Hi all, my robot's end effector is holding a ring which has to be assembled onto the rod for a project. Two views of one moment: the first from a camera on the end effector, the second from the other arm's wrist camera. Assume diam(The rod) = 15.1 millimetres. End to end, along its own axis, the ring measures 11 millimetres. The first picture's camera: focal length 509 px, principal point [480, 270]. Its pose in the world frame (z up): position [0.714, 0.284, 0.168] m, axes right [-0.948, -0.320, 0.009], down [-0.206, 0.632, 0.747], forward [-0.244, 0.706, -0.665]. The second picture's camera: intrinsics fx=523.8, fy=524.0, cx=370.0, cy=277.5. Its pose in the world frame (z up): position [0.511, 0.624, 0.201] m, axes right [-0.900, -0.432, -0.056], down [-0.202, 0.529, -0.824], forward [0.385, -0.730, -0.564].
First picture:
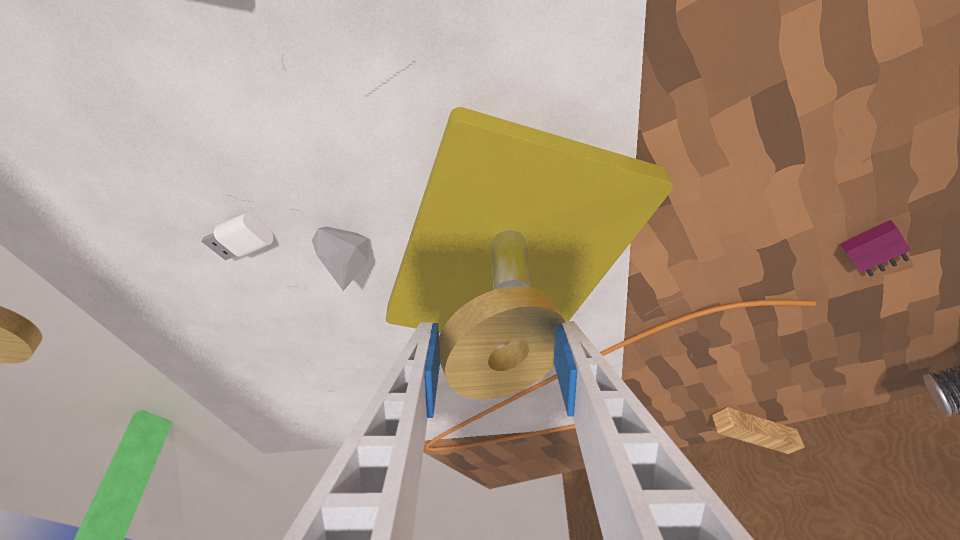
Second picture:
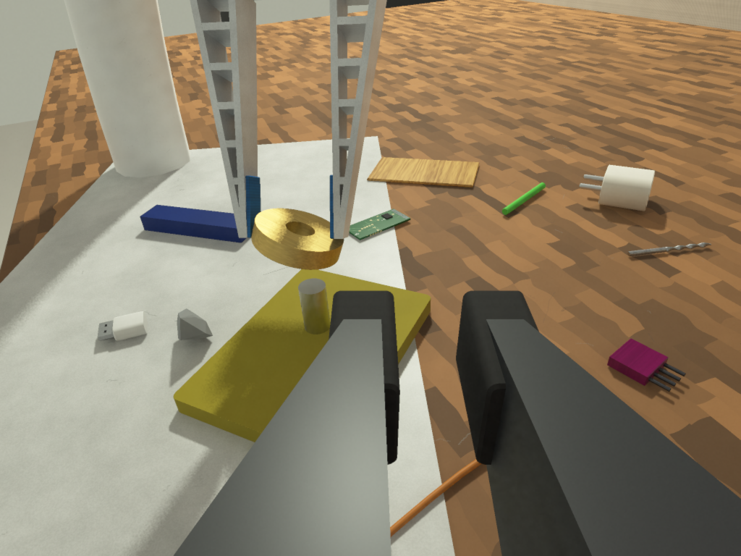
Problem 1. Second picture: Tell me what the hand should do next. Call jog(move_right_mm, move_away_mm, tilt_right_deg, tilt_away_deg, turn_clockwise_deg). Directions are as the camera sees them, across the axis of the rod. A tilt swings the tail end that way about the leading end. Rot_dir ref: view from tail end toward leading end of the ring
jog(5.2, -5.3, -20, -2, 0)
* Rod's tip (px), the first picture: [512, 292]
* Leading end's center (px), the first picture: [497, 334]
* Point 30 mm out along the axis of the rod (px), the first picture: [516, 355]
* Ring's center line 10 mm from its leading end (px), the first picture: [507, 354]
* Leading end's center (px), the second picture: [296, 246]
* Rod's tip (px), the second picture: [311, 286]
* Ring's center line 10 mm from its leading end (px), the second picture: [300, 229]
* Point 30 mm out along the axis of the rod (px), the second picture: [304, 238]
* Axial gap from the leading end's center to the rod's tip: 23 mm
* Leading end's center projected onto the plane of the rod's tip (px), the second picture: [301, 282]
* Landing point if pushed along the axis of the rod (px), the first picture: [496, 286]
